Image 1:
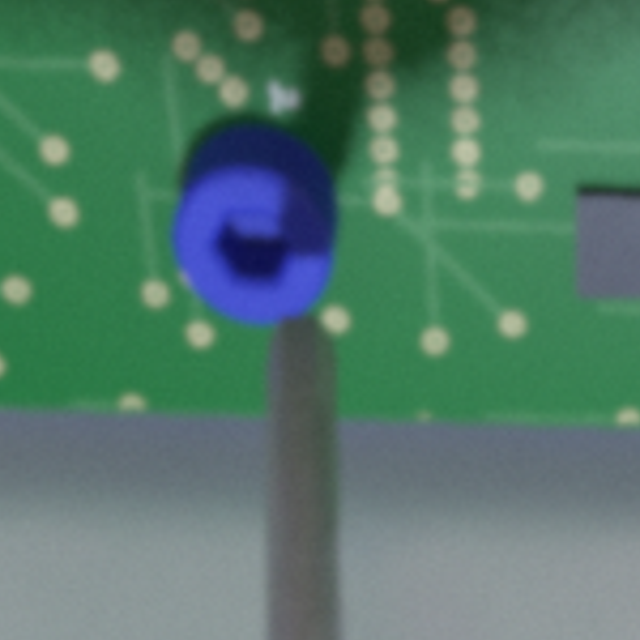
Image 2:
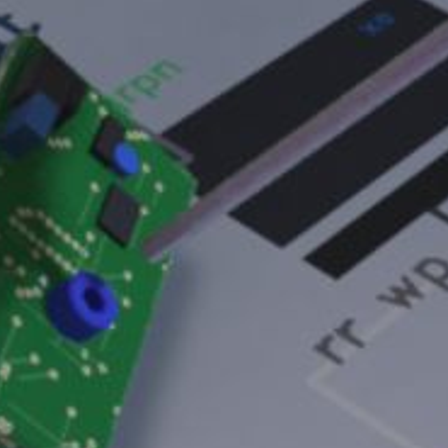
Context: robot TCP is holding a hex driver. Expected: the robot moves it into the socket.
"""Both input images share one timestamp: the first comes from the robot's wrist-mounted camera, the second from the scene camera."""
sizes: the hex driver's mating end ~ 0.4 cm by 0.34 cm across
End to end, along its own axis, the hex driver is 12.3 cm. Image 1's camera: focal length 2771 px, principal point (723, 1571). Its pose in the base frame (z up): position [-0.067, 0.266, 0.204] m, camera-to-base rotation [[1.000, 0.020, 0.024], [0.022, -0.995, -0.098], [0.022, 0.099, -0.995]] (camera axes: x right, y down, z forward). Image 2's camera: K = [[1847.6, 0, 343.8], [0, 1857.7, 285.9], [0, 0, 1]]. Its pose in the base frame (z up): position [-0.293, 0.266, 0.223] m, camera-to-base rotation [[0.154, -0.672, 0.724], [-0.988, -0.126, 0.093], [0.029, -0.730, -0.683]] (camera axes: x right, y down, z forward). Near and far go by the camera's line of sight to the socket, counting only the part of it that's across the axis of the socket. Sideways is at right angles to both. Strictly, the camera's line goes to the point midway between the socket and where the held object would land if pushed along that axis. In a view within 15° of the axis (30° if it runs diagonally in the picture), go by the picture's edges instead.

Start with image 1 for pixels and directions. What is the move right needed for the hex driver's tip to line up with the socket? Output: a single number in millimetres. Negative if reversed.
-3.9
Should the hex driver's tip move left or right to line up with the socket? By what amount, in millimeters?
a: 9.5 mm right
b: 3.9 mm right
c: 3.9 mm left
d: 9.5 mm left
c
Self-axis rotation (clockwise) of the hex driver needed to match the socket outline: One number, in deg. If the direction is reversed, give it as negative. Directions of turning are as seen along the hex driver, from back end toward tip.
+2
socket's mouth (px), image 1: (252, 249)
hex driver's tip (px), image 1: (301, 341)
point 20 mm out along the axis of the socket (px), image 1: (214, 419)
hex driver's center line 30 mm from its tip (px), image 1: (305, 631)
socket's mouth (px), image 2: (95, 298)
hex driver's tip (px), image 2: (147, 253)
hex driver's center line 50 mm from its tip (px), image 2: (394, 76)
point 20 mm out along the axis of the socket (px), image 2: (183, 242)
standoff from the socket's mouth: 10.5 mm
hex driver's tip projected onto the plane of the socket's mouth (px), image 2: (102, 282)
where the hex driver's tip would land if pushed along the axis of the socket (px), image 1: (317, 255)
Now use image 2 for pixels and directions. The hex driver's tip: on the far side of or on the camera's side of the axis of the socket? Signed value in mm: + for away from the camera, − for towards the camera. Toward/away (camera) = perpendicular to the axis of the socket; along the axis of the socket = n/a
+3.7
